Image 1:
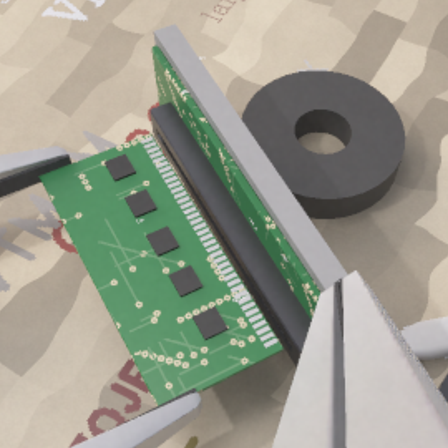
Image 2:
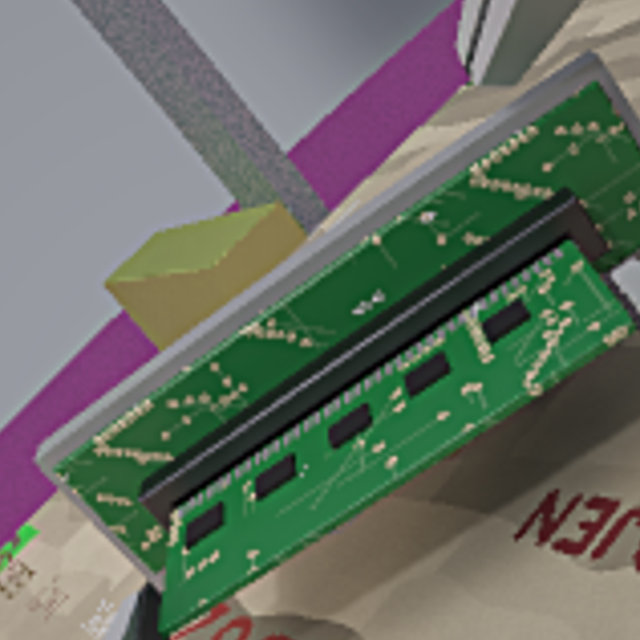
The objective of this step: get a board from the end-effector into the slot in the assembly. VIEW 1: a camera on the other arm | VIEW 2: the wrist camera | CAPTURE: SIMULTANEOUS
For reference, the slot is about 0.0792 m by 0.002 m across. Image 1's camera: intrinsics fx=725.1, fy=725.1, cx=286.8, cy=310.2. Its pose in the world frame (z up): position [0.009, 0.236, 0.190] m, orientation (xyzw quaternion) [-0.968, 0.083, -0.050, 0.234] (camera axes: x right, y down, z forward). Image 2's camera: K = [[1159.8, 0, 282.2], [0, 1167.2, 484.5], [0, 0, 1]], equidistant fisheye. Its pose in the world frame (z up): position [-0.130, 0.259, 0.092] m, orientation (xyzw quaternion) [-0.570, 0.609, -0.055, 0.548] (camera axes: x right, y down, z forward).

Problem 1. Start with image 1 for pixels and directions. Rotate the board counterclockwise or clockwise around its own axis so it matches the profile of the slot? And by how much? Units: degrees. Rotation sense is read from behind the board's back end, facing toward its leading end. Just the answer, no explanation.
0.0°
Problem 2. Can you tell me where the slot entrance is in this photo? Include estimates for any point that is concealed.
(218, 232)
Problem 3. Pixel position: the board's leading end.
(212, 234)
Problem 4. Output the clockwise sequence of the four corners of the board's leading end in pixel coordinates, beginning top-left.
(153, 137), (280, 342), (280, 345), (154, 140)
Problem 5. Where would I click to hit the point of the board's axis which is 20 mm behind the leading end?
(145, 263)
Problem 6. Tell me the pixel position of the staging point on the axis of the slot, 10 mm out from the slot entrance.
(186, 246)
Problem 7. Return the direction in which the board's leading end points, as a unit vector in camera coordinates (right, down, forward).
[0.87, -0.42, 0.27]
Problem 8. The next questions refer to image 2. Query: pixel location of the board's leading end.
(366, 383)
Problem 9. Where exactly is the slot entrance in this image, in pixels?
(366, 379)
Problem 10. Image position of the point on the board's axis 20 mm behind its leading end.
(377, 440)
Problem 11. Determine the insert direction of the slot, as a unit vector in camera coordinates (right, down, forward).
[-0.01, -0.49, 0.87]
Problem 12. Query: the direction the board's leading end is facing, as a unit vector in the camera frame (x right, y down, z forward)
[-0.01, -0.49, 0.87]
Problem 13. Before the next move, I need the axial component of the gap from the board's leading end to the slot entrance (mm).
2
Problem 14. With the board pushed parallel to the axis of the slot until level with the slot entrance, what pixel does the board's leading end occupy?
(365, 378)
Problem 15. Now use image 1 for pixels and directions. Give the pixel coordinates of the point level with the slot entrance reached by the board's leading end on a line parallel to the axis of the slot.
(218, 231)
